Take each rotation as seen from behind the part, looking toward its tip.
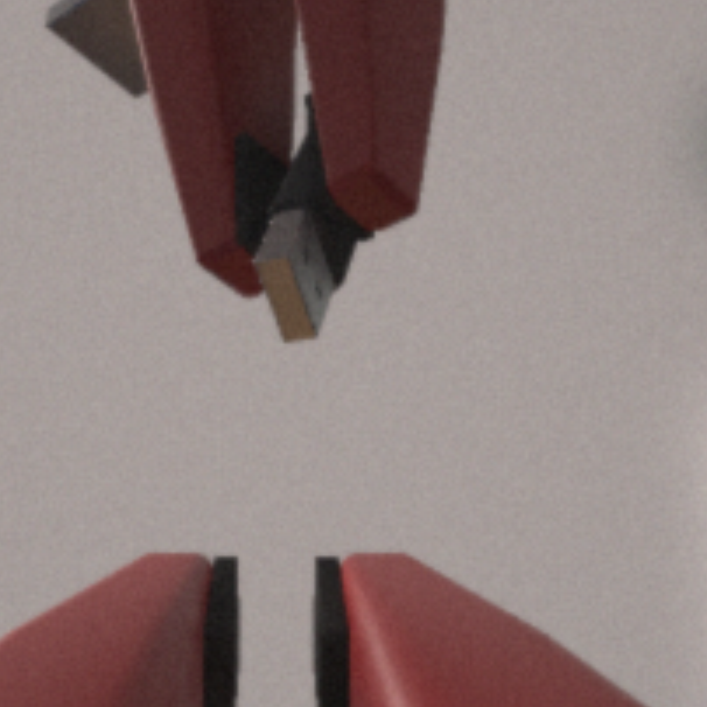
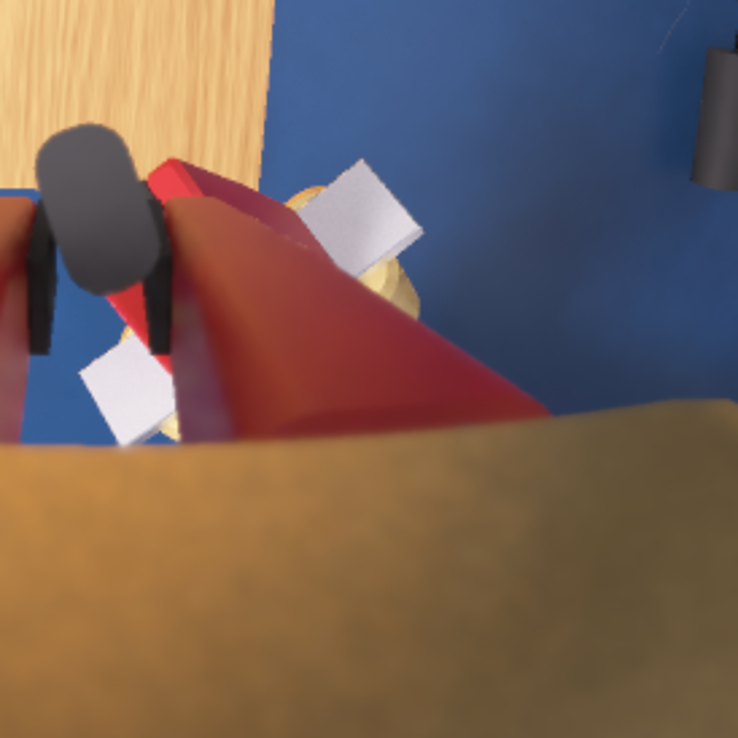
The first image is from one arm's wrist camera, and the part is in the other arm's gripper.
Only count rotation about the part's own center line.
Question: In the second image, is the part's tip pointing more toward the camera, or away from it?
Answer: Away

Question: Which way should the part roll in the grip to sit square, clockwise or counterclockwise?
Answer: Clockwise
